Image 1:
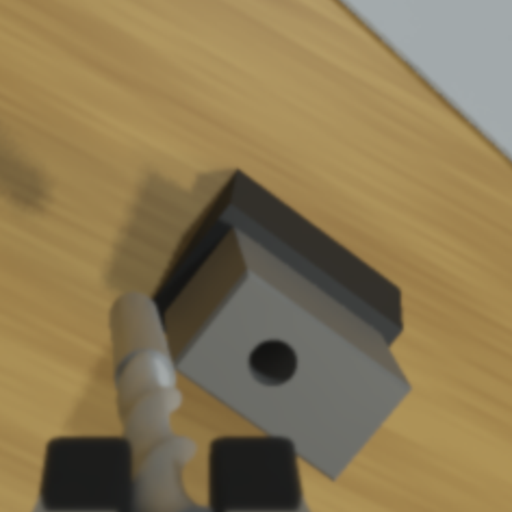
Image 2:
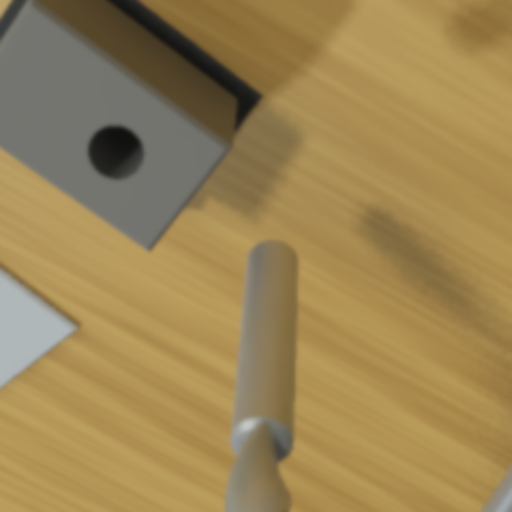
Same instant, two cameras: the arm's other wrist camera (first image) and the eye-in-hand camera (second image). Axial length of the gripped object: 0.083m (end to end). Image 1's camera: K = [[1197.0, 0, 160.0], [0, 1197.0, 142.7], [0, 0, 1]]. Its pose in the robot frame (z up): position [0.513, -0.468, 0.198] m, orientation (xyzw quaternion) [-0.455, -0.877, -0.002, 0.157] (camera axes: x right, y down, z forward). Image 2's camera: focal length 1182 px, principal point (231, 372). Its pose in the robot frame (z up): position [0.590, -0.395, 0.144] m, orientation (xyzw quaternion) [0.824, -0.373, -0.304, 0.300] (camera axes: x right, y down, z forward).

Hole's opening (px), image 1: (272, 363)
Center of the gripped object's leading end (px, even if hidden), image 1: (133, 314)
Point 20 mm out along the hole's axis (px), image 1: (290, 420)
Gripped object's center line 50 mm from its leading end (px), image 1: (151, 413)
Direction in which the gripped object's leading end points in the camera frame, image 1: [-0.06, -0.05, 1.00]
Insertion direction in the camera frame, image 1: [-0.03, -0.20, 0.98]
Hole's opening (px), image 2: (115, 152)
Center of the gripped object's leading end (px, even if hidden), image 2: (272, 259)
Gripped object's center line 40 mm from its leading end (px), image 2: (260, 464)
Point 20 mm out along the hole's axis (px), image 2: (96, 205)
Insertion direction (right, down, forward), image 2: [0.03, -0.48, 0.88]
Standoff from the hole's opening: 9.2 mm
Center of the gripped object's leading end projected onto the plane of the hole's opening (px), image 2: (272, 232)
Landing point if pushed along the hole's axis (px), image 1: (132, 293)
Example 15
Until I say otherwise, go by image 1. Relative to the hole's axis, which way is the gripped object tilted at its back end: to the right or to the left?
Right
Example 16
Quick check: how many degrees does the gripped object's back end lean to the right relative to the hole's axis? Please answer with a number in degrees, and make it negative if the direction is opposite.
+3
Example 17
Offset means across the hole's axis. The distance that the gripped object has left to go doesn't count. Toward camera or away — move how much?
14.7 mm away from the camera.
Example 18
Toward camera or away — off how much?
14.7 mm toward the camera.
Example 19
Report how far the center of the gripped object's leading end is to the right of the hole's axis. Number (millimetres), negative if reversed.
-18.7
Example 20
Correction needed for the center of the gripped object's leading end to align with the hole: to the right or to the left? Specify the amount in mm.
Right, 18.7 mm
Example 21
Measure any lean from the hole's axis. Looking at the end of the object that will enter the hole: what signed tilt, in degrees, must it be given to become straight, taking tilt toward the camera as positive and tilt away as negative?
8°
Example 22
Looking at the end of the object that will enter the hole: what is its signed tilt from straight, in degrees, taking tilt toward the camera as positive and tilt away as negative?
-8°
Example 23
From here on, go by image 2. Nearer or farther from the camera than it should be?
farther
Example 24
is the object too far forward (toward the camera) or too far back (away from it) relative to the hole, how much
too far back, 7.5 mm
